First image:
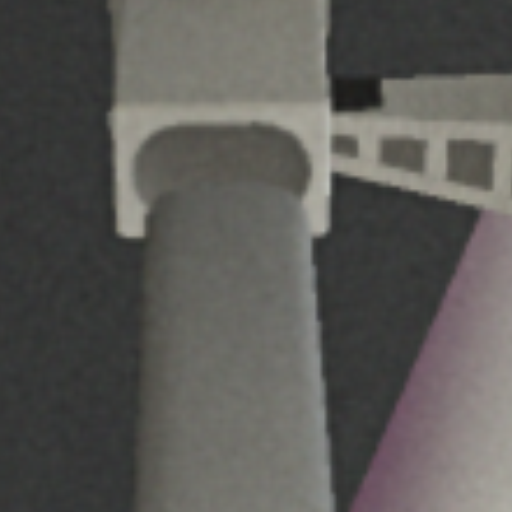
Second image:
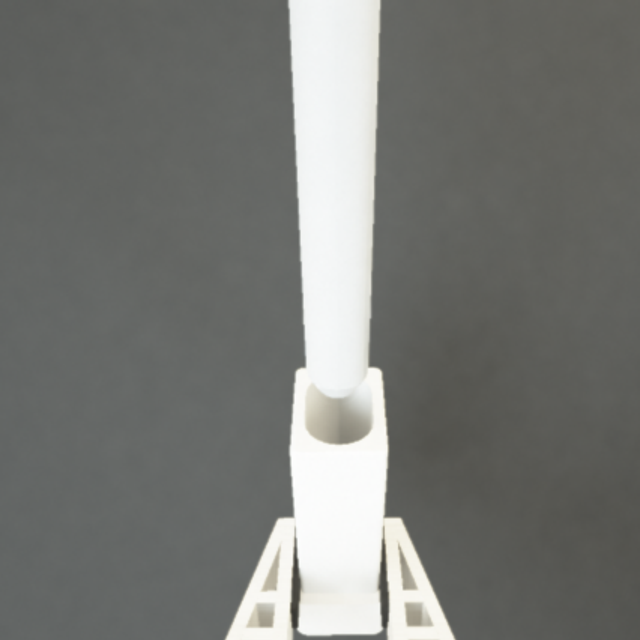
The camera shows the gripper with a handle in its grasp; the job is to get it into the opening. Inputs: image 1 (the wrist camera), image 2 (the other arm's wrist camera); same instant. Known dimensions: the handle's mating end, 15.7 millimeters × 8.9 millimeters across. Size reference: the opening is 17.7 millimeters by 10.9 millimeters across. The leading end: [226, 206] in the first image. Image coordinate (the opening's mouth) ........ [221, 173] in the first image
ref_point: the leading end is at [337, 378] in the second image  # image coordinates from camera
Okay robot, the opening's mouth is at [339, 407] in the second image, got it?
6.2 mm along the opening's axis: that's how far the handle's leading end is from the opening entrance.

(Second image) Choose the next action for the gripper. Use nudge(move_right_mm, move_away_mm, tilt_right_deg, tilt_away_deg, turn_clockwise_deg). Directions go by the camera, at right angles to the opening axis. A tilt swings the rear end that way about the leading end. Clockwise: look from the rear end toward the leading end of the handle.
nudge(0.2, 0.4, 0, 0, 0)
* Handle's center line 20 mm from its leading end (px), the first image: [228, 319]
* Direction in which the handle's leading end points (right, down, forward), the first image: [-0.02, -0.65, 0.76]
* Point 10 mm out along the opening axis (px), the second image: [338, 355]
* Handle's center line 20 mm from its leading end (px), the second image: [336, 257]
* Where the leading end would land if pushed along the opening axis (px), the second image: [337, 408]
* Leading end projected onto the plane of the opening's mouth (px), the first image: [225, 175]
